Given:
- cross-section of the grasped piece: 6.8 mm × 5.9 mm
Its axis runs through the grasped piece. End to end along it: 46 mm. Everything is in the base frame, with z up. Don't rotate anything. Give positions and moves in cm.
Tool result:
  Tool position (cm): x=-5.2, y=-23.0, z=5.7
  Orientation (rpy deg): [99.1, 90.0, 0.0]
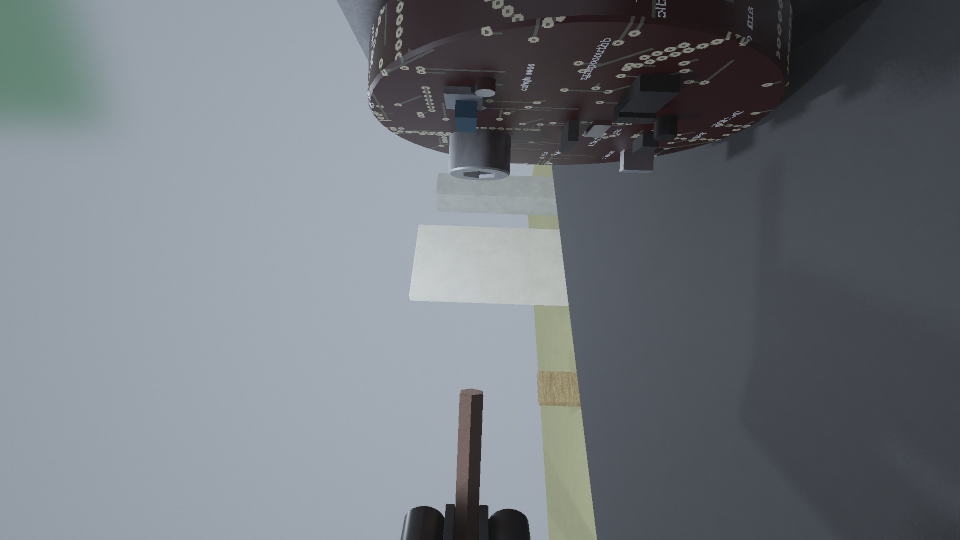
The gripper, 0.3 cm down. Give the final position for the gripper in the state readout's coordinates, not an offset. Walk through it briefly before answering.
Now at x=-5.2, y=-23.0, z=5.7
Move by x=0.0, y=0.0, z=-0.3
x: -5.2 + 0.0 = -5.2
y: -23.0 + 0.0 = -23.0
z: 5.7 - 0.3 = 5.4
Answer: x=-5.2, y=-23.0, z=5.4
